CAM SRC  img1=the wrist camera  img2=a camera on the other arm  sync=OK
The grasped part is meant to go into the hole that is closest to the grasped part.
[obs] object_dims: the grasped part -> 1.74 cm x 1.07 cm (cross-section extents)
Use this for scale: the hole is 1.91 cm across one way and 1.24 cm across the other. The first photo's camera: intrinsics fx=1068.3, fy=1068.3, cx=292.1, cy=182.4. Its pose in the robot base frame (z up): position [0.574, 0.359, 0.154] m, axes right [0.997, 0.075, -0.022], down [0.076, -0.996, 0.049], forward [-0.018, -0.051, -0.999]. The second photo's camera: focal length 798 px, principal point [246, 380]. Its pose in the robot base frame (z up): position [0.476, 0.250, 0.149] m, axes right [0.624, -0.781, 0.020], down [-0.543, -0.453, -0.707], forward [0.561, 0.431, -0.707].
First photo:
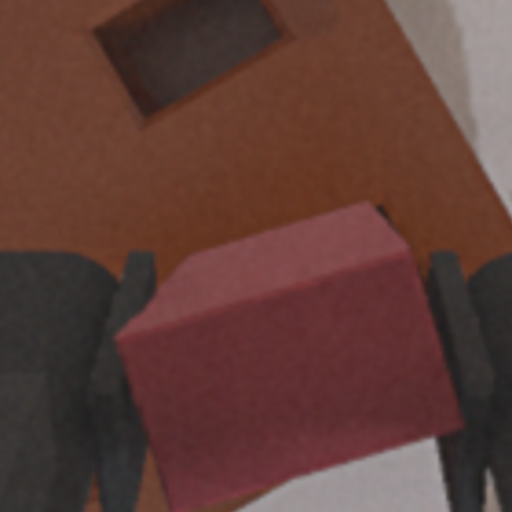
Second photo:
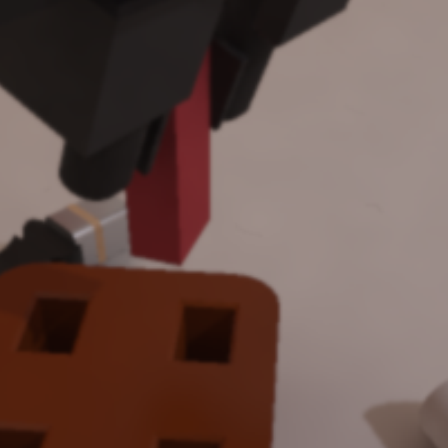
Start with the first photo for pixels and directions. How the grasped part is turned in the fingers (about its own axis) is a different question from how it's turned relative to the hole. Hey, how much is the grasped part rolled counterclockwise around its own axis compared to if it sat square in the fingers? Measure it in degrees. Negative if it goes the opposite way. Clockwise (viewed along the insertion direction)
17

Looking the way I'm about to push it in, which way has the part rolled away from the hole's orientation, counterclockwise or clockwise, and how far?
Clockwise, 14°.

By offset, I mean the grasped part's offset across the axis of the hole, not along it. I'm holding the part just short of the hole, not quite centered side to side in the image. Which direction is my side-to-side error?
Leftward.

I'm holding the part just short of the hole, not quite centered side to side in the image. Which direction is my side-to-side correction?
Rightward.

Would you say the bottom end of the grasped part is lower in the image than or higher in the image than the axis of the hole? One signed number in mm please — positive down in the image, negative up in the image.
-4.6

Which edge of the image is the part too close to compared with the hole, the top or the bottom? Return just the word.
top

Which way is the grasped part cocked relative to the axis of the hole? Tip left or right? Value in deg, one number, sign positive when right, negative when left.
-1

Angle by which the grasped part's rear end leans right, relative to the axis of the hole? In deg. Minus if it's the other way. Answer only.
1

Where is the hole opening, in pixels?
[338, 290]

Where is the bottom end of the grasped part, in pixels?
[294, 282]

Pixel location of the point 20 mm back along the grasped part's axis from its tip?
[293, 321]

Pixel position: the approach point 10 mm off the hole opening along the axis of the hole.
[340, 304]

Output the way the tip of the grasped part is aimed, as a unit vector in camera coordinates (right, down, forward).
[0.01, -0.05, 1.00]

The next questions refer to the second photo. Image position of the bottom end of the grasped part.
[171, 238]

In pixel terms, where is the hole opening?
[205, 330]

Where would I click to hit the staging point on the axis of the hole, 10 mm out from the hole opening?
[204, 296]

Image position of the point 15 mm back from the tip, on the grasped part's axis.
[168, 172]

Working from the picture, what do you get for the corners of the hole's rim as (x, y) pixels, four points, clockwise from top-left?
[183, 302], [235, 305], [228, 360], [172, 357]

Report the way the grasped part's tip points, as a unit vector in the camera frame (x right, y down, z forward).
[-0.03, 0.71, 0.70]

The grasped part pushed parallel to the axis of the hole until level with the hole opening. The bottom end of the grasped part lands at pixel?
[176, 333]

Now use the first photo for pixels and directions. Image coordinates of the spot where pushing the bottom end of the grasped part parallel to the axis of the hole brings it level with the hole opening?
[299, 251]
